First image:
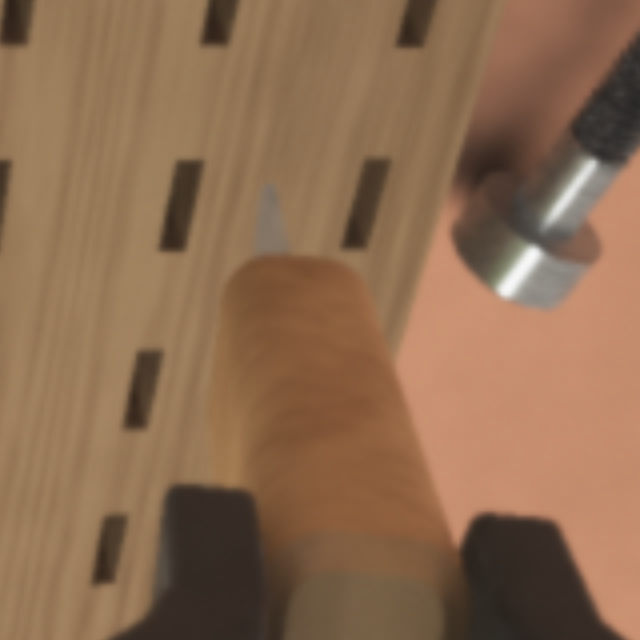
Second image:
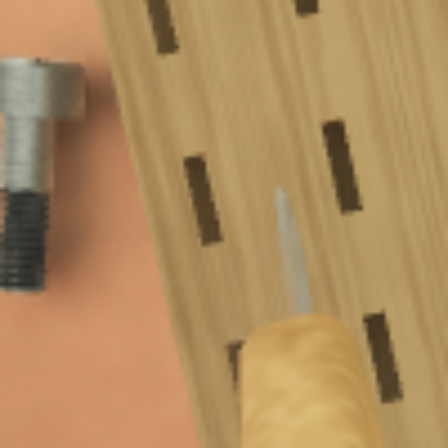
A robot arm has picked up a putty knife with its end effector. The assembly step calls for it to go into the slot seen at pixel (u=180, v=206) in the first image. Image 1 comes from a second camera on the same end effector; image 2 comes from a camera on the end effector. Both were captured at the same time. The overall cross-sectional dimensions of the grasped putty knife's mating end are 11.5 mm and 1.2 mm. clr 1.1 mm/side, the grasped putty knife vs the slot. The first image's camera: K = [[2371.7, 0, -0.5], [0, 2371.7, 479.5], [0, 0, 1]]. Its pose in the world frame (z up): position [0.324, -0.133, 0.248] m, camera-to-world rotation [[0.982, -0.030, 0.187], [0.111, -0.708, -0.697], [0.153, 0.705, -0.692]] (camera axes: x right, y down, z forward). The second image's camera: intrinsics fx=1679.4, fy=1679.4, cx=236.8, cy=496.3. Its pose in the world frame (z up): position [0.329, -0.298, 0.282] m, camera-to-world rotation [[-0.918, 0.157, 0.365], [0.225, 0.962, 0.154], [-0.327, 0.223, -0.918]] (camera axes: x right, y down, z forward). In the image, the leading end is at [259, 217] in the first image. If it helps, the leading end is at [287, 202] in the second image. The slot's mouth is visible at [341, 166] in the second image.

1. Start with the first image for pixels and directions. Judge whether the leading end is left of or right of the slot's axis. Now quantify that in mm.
Right, 8.2 mm

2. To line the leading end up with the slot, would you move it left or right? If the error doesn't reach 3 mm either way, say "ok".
Left

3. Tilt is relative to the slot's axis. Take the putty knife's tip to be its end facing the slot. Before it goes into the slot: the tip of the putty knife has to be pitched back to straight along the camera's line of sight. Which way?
Toward the lens

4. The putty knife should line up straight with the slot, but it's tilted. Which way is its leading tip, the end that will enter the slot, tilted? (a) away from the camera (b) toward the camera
a

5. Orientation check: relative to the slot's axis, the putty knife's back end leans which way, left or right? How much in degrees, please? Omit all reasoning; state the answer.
Left, 3 degrees

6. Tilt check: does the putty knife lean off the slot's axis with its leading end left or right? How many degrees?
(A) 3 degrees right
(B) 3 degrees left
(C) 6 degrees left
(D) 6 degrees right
A
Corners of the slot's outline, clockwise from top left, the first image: [176, 159], [205, 159], [185, 251], [157, 252]
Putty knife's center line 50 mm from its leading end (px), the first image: [284, 341]
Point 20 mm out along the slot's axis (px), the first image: [217, 318]
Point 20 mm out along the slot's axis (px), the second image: [302, 172]
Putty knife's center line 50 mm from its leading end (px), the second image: [306, 365]
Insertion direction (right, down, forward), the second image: [0.33, -0.22, 0.92]
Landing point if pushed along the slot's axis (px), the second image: [300, 200]
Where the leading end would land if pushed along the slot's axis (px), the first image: [247, 183]

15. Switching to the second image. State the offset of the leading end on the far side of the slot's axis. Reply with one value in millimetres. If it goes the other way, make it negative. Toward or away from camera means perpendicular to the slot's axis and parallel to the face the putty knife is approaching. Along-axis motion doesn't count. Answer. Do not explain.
7.3

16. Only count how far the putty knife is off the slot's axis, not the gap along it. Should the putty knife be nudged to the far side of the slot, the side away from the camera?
No
